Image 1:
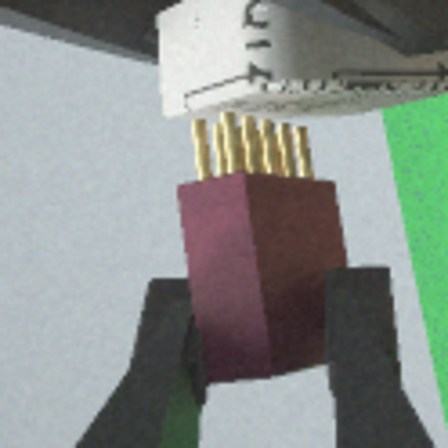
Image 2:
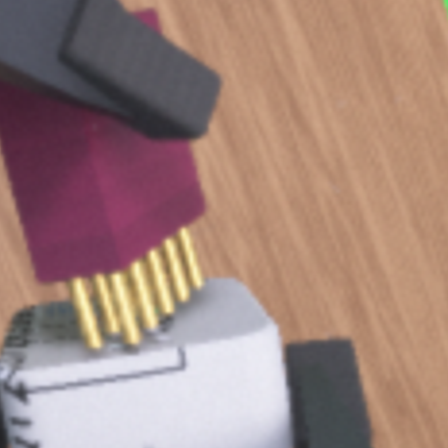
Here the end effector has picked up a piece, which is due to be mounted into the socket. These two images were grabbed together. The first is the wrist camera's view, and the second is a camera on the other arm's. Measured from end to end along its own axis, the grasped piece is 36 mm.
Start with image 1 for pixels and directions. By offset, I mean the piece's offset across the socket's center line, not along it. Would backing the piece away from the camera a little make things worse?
No
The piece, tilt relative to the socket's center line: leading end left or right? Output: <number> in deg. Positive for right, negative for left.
-3
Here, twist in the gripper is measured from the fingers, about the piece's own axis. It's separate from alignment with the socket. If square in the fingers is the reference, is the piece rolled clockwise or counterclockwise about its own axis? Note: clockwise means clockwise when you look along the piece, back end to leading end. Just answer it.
counterclockwise
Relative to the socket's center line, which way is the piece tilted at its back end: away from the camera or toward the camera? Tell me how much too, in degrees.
toward, 6 deg
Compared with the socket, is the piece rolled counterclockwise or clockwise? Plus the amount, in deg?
clockwise, 28 deg
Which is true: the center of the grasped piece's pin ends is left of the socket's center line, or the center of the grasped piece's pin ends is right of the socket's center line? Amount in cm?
left, 0.6 cm
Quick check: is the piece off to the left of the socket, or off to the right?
It's off to the left.
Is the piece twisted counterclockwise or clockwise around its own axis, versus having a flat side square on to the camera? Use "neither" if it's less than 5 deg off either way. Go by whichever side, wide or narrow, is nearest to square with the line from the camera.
counterclockwise
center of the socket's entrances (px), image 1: [292, 106]
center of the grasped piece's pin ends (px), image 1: [251, 124]
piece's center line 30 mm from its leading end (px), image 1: [282, 327]
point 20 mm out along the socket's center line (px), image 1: [304, 239]
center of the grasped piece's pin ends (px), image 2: [148, 314]
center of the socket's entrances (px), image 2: [136, 323]
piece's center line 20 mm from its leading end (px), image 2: [104, 157]
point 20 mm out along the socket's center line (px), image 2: [112, 170]
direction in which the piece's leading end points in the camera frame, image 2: [0.24, 0.97, 0.06]
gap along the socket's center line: 0.2 cm
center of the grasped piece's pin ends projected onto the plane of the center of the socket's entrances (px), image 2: [151, 333]
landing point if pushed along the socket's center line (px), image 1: [250, 108]
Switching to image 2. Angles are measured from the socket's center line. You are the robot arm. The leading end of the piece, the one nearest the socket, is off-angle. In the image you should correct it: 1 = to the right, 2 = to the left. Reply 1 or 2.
2
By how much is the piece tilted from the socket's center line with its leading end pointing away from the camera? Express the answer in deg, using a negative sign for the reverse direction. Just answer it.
1
